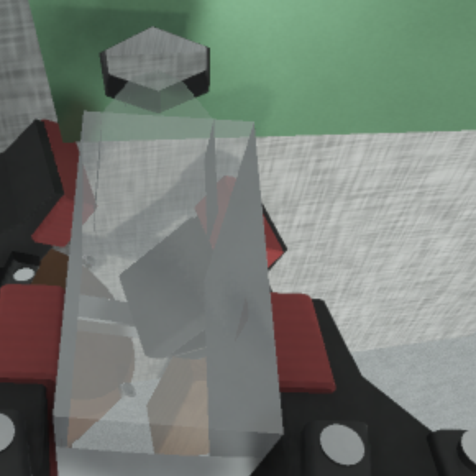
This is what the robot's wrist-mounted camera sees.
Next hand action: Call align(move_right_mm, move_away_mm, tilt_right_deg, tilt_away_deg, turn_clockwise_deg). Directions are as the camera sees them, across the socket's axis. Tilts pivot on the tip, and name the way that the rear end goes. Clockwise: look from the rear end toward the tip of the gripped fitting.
align(0.0, 0.0, 1, 0, -8)
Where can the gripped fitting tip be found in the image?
(155, 89)
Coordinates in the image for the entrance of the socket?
(155, 73)
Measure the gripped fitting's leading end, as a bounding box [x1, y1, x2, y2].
[130, 70, 181, 107]
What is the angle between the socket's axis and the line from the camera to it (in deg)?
45.7°
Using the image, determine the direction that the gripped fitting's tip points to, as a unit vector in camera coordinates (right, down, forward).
[0.07, -0.79, 0.60]
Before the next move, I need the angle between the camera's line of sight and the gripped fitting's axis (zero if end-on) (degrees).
47.1°
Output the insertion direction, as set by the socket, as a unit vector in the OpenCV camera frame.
[0.06, -0.79, 0.60]
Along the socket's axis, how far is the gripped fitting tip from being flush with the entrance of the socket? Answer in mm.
4.3 mm
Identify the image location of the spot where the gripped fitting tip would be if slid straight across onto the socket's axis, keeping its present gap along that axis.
(155, 89)
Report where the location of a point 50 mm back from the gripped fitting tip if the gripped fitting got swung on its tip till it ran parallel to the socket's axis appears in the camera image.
(154, 344)
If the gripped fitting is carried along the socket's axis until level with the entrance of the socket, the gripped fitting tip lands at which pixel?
(155, 73)
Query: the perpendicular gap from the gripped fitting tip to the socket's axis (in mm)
0.0 mm
